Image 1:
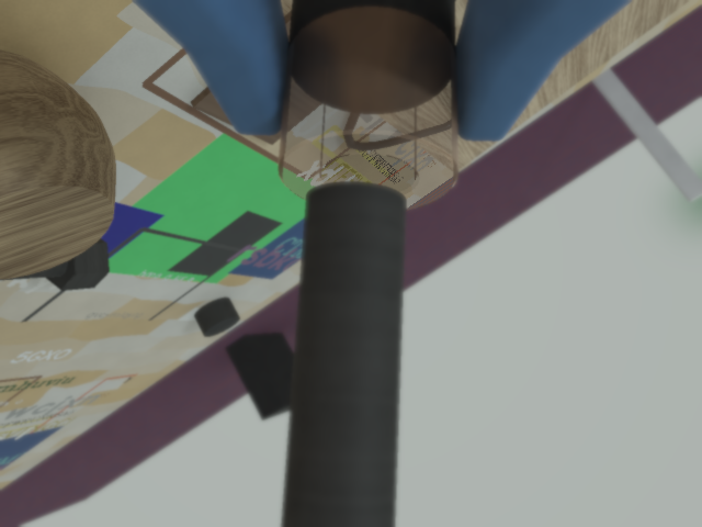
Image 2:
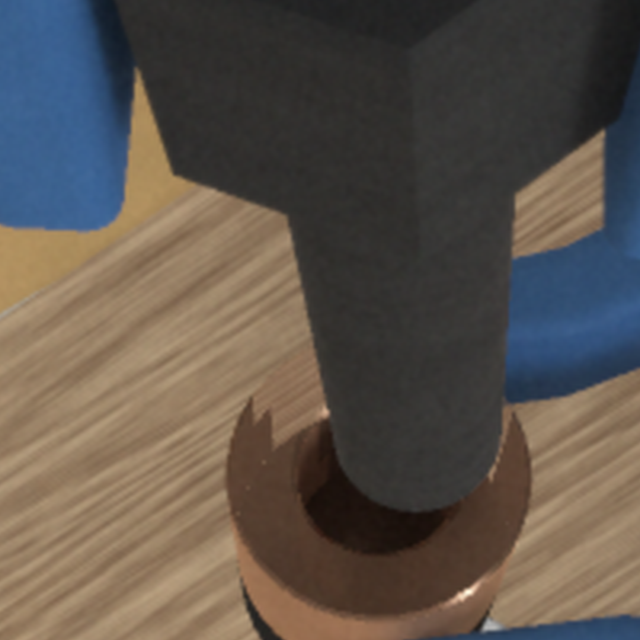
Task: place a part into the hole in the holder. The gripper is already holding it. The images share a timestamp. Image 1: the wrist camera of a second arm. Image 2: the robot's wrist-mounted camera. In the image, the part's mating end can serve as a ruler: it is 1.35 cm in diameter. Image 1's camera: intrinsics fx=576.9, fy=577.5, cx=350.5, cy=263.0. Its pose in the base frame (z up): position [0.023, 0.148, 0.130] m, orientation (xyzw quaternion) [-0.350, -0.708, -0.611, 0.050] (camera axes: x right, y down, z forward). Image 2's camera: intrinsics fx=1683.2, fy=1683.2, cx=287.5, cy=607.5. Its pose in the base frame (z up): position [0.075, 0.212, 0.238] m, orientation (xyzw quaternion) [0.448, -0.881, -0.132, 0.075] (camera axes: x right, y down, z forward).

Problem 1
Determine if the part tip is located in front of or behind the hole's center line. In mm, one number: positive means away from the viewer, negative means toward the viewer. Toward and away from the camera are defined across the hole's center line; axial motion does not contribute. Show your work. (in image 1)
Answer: Image 1: leading end at (356, 200), hole at (367, 179)
Image 2: leading end at (417, 431), hole at (378, 472)
Let g be the gap along the axis, d the offset away from image 1's camera, and s the offset to the right in image 1
s ≈ -1.5 mm
In image 1 it looks 2.8 mm out along the axis: 0.89 g + 0.45 d = 2.8
In image 2 it looks 2.7 mm across the axis (right is positive): -0.98 d + 0.21 s = 2.7
Solving: g = 4.7 mm, d = -3.1 mm
Answer: -3.1
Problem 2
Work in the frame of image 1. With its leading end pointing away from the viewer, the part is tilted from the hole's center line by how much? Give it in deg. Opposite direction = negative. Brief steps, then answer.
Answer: If it were straight, the part would be seen about 66° from end-on
It's seen about 70° from end-on
Its back end leans 70 - 66 = 4° away from the viewer, so its leading end points toward the viewer
Answer: -4
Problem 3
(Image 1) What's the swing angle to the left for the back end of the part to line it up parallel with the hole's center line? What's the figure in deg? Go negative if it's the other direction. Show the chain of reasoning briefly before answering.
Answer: Leading end at (356, 200)
30 mm back along its center line: (343, 431)
If it were straight, that would be at (347, 431)
The difference has a component of 4.2 px to the left
At about 8.28 px/mm, that's 4.2 / 8.28 = 0.5 mm
Its back end leans asin(0.5 / 30) = 1° that way, so its leading end points to the right
Answer: -1
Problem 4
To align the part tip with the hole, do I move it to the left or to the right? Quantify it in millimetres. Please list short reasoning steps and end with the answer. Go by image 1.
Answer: Leading end at (356, 200), hole at (367, 179)
Gap along the axis ≈ 4.7 mm
Pushed straight in, it lands at (357, 168)
Its miss has a component of 10.6 px to the left
Scale that way ≈ 7.15 px/mm
Offset = 10.6 / 7.15 = 1.5 mm
Answer: right, 1.5 mm
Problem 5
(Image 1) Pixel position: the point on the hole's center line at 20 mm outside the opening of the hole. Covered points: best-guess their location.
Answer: (363, 316)
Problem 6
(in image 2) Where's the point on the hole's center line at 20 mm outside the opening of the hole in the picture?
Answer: (389, 379)
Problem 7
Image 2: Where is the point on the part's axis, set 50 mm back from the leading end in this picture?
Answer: (391, 85)
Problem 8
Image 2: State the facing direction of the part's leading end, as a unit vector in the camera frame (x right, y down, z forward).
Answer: [0.10, 0.26, 0.96]
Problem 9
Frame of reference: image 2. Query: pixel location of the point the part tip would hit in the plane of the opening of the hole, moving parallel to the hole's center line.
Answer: (414, 451)
